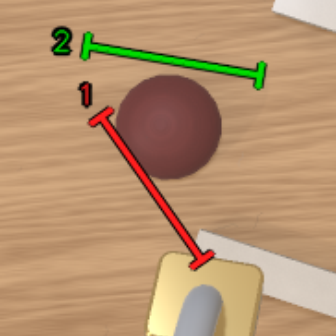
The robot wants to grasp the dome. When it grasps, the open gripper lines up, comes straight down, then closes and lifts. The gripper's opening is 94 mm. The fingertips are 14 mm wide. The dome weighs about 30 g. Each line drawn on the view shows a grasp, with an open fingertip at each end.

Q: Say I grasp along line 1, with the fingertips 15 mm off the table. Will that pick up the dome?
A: No.
